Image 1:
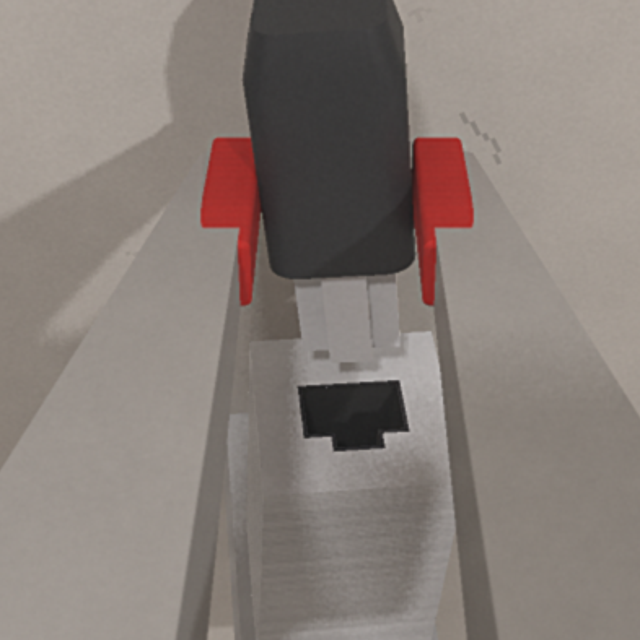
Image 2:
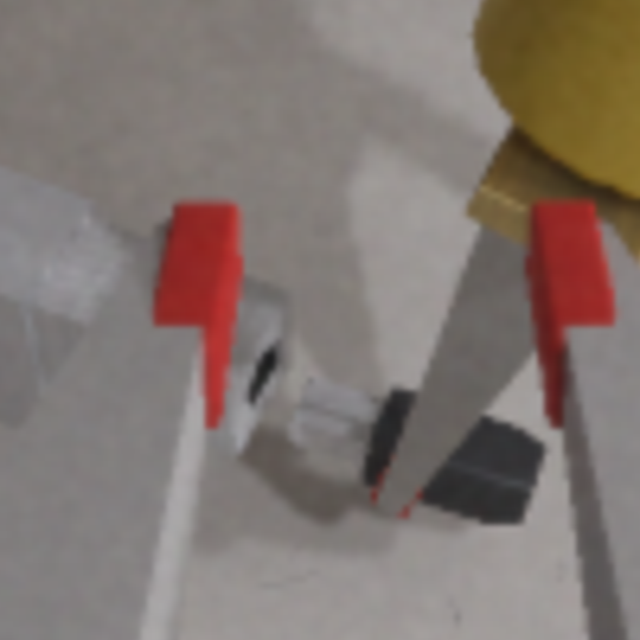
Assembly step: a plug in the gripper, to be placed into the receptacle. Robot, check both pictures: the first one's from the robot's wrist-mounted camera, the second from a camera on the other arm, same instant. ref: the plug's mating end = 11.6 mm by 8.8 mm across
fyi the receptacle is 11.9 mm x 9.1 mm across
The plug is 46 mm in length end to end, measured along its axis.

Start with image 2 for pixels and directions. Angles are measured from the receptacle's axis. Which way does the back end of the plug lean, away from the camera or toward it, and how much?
Away from the camera, 8.4 degrees.
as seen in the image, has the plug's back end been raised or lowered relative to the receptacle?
it's been raised.
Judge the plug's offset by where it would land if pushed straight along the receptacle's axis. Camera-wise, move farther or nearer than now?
Nearer
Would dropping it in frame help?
No
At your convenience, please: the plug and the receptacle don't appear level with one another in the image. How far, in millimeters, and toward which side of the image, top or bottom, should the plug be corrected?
Toward the top, 3.3 mm
